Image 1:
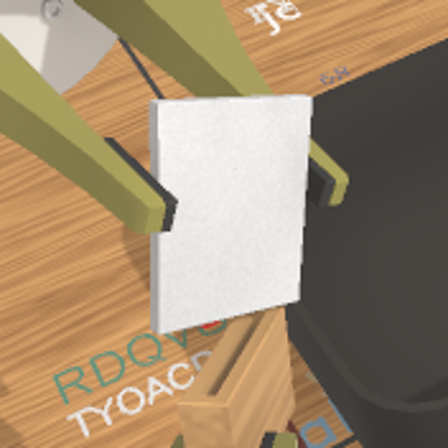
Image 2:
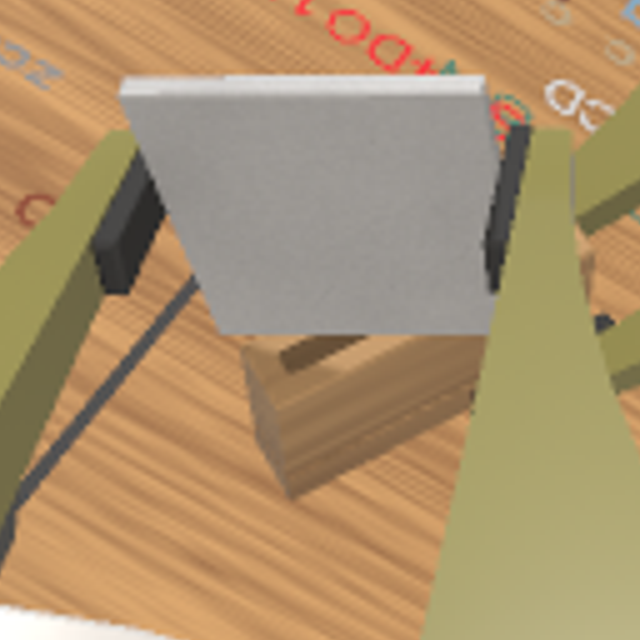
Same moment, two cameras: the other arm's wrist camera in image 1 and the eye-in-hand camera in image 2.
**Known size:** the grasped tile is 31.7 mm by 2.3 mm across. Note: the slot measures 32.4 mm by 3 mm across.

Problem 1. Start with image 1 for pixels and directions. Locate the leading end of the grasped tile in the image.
(229, 315)
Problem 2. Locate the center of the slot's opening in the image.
(235, 349)
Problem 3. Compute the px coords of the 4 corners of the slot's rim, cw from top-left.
(251, 310), (266, 311), (216, 395), (198, 394)
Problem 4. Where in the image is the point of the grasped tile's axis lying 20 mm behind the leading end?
(232, 209)
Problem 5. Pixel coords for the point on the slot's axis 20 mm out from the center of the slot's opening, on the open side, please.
(219, 244)
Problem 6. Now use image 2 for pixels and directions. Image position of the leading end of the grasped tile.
(377, 326)
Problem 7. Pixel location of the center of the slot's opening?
(423, 296)
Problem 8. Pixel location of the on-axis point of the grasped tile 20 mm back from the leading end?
(341, 212)
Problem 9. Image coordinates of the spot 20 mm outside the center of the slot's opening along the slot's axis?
(422, 194)
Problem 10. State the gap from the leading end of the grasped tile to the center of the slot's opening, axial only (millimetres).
4
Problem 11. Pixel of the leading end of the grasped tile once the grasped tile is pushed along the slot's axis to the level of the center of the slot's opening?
(378, 343)
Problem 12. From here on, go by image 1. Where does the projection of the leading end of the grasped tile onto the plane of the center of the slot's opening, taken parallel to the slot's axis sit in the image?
(231, 332)
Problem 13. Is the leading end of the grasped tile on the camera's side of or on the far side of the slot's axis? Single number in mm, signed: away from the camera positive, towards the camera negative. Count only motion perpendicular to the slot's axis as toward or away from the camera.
7
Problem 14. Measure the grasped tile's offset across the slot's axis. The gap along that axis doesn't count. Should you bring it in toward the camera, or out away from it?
In toward the camera
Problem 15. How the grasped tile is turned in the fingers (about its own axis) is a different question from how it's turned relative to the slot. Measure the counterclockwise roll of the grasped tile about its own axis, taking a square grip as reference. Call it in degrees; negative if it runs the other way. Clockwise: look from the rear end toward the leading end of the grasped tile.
0
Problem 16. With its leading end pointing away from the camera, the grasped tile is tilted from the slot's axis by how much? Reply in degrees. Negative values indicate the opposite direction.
-2
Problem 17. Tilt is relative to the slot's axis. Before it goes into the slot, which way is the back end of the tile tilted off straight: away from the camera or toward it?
The back end is tilted 2° away from the camera.
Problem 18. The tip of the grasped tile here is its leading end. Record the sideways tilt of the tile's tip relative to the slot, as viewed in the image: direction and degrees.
Left, 9°
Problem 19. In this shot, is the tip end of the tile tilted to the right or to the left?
It's tilted to the left.
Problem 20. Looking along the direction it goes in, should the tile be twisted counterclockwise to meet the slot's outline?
Yes.
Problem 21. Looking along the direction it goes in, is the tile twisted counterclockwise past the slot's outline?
No.
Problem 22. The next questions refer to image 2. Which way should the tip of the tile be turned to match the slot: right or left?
Left
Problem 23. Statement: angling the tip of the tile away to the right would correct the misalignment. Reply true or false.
false
